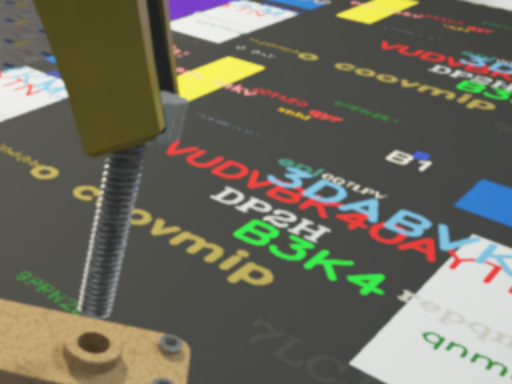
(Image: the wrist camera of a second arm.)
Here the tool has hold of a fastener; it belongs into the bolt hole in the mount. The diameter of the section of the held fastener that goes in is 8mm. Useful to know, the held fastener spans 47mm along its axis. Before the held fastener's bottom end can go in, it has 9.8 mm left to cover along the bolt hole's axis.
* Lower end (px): (93, 311)
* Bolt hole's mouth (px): (93, 342)
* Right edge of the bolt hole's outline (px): (110, 345)
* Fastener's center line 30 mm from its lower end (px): (120, 183)
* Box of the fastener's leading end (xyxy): [77, 304, 110, 319]
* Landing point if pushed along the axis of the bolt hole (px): (88, 343)
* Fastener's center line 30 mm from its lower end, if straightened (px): (115, 193)

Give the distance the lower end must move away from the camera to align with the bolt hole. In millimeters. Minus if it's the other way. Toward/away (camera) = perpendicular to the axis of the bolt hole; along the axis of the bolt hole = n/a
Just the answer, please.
1

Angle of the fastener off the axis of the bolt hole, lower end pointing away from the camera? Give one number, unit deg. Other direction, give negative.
-11

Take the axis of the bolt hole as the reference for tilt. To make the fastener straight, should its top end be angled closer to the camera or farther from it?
It should be angled closer to the camera.
